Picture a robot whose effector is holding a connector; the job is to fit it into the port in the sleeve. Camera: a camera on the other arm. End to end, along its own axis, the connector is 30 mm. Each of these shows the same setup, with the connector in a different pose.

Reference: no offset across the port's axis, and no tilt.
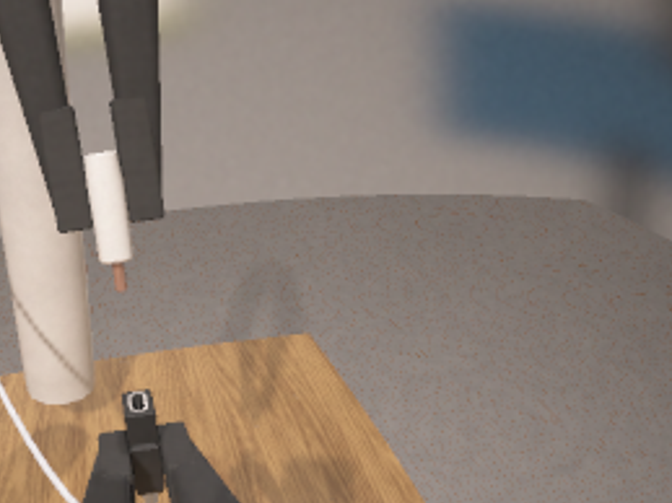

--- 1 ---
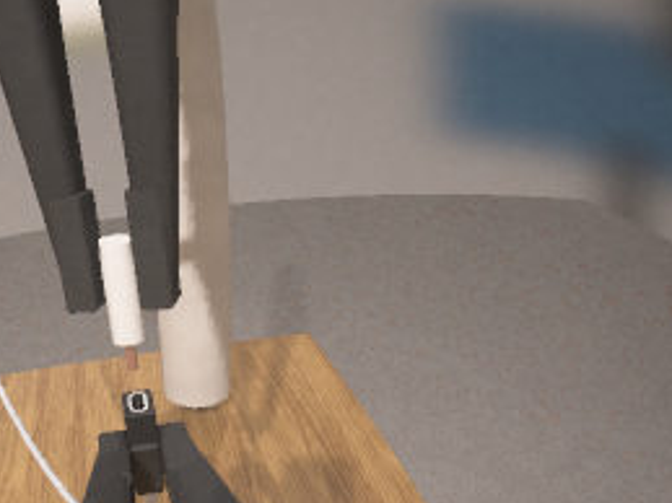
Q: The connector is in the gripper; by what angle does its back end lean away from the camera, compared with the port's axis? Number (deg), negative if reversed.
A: 0

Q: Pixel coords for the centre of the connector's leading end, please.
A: (132, 364)

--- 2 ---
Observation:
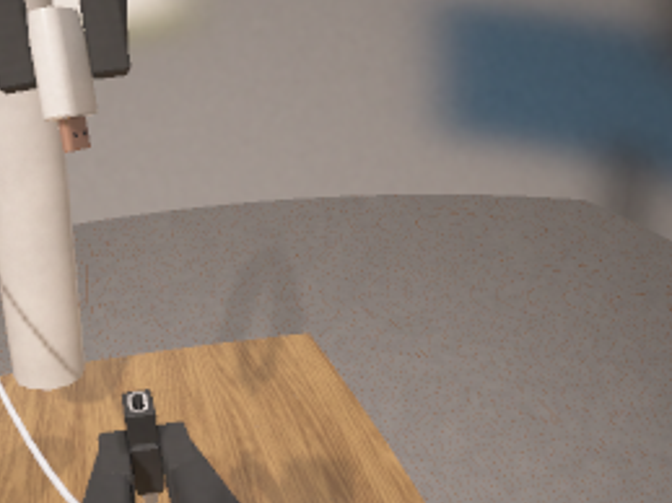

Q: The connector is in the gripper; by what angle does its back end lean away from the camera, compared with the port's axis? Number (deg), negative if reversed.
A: 1

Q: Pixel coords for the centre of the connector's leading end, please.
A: (77, 150)

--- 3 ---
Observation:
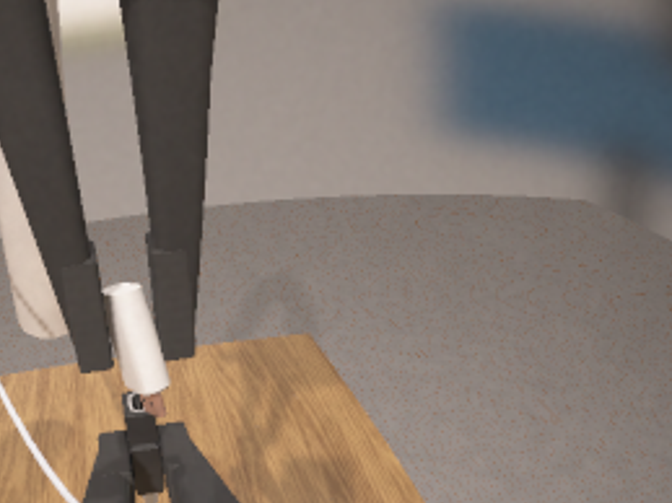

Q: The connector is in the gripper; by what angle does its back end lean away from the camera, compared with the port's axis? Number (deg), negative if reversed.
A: 4

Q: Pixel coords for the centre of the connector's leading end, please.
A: (155, 412)

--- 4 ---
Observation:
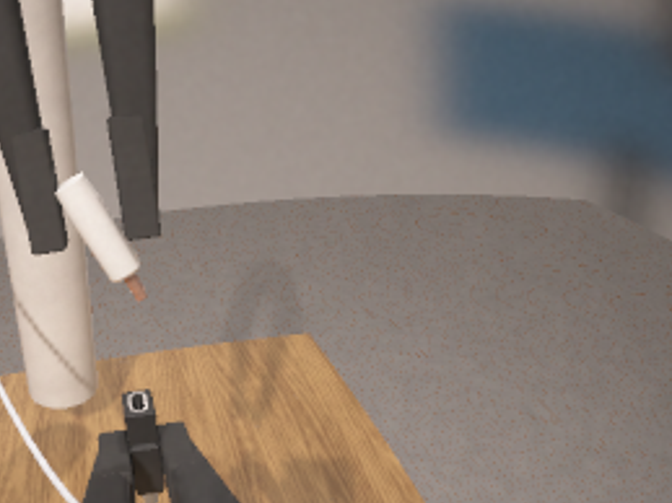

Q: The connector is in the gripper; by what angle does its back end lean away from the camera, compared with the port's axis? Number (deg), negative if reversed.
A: -3

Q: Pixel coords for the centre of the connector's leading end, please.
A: (141, 294)

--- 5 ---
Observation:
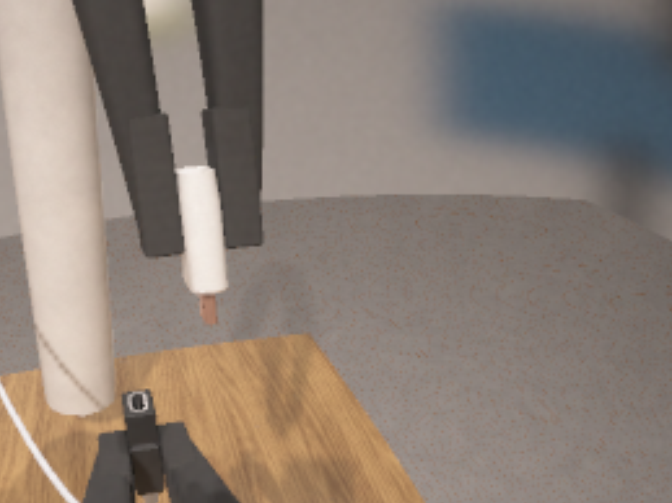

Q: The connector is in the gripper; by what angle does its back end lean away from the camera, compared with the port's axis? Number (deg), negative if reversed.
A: 0

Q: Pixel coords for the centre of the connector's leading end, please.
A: (208, 318)

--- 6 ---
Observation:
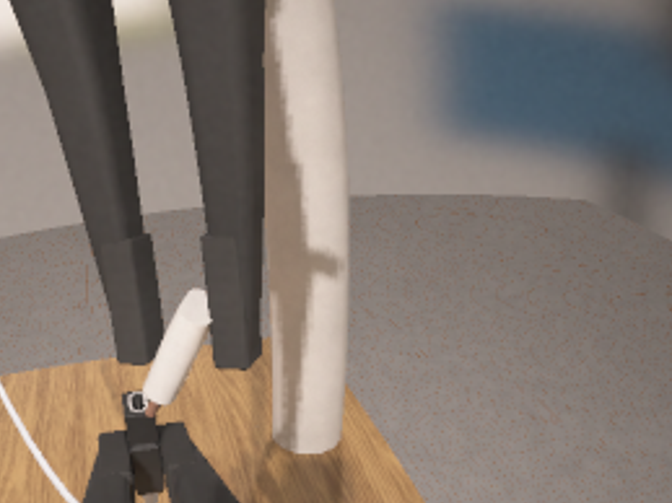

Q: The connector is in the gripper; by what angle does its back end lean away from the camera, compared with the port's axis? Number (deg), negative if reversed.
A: -22

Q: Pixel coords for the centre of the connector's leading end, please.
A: (154, 405)

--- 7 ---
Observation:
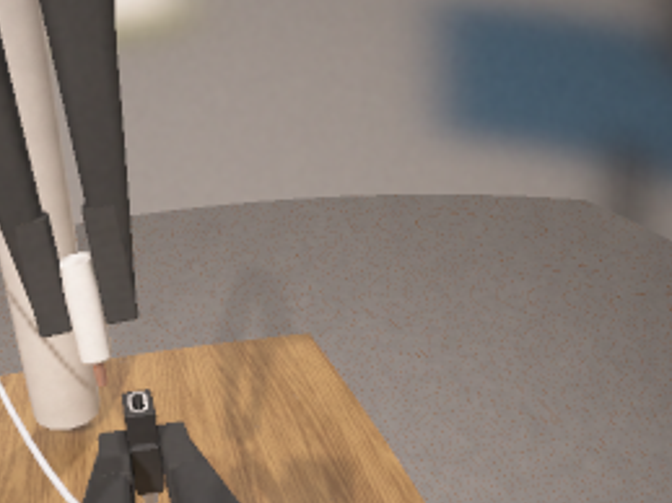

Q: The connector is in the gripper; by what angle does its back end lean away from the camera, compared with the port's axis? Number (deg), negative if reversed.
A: 0

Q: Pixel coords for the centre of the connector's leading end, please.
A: (102, 380)
